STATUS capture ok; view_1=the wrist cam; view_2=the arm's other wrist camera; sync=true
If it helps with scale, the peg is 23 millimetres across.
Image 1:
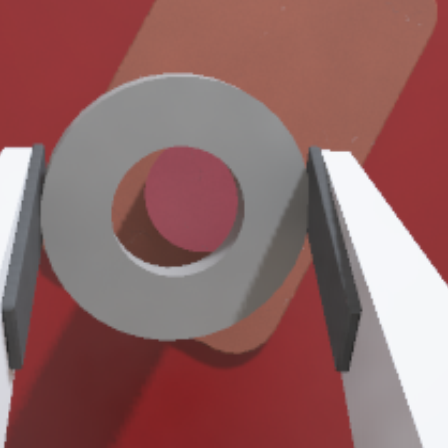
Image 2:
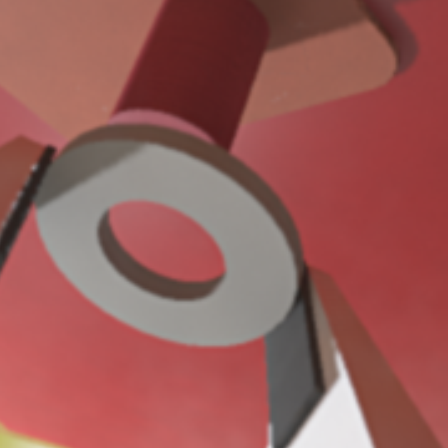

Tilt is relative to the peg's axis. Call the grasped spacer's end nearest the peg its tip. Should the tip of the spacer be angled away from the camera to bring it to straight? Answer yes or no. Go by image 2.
no

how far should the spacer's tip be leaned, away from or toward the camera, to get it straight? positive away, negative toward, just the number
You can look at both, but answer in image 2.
-15°

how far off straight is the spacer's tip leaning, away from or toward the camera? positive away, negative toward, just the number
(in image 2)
+15°

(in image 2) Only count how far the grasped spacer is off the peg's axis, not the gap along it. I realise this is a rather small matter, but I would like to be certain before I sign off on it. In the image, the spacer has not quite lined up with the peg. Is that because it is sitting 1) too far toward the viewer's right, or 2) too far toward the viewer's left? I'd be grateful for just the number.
1

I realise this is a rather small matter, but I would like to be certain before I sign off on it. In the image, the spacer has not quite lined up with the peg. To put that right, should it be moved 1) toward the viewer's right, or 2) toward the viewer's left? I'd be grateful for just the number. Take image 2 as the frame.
2

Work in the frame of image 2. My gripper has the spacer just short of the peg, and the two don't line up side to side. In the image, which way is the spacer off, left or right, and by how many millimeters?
Right, 6.4 mm

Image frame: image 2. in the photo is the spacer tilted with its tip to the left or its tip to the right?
right

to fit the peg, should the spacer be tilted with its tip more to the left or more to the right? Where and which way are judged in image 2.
left

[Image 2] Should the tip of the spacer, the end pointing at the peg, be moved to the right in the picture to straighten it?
No
